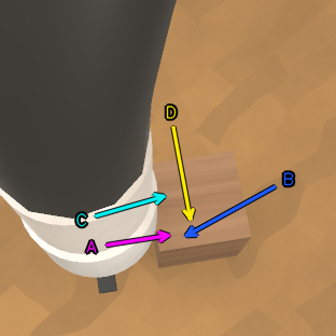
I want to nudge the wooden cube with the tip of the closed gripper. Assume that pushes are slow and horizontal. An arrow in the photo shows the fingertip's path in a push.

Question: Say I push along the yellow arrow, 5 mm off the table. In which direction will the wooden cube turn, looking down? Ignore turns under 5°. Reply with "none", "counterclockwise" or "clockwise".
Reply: none
